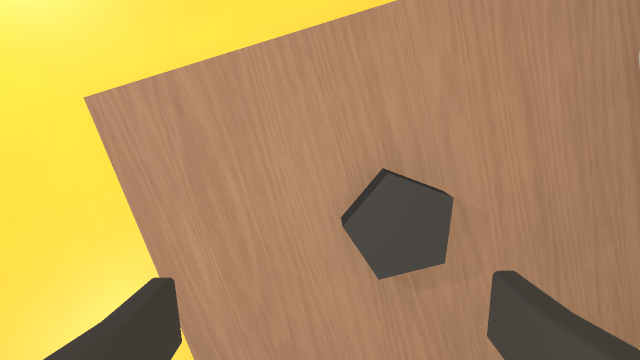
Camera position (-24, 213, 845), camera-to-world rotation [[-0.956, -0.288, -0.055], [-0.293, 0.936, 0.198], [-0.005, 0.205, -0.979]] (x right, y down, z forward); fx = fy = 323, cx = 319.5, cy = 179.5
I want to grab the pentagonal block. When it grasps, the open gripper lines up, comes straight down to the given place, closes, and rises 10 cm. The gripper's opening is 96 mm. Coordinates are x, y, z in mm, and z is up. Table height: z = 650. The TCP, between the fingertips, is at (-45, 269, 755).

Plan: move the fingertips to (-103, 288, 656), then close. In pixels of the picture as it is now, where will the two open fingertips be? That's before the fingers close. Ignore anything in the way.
(330, 267) and (483, 264)

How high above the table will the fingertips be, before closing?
6 mm

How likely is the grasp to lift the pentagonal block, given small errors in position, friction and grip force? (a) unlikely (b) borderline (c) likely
c

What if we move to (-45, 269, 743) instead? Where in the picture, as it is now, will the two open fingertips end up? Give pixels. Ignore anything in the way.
(193, 290) and (471, 285)

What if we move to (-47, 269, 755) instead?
(184, 313) and (495, 307)

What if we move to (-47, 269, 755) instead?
(182, 313) and (493, 307)

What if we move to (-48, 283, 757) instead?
(175, 356) and (483, 351)

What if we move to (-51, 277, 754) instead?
(192, 337) and (493, 332)

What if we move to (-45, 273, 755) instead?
(175, 324) and (483, 318)

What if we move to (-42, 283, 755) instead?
(157, 347) and (460, 341)
